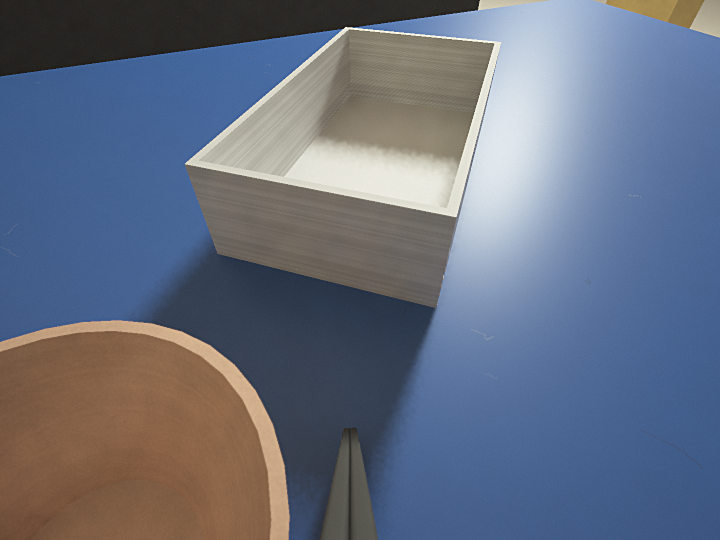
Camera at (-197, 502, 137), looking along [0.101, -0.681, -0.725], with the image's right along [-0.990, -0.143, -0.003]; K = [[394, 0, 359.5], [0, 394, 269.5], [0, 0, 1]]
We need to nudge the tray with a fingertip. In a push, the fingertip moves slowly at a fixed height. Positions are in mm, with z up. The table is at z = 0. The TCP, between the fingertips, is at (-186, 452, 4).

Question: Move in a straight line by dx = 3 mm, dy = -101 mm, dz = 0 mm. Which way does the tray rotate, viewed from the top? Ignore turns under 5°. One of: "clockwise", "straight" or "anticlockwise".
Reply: straight

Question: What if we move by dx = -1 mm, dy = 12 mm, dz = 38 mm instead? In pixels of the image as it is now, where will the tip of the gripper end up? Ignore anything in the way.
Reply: (343, 421)

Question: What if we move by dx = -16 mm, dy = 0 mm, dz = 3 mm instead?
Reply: (399, 436)
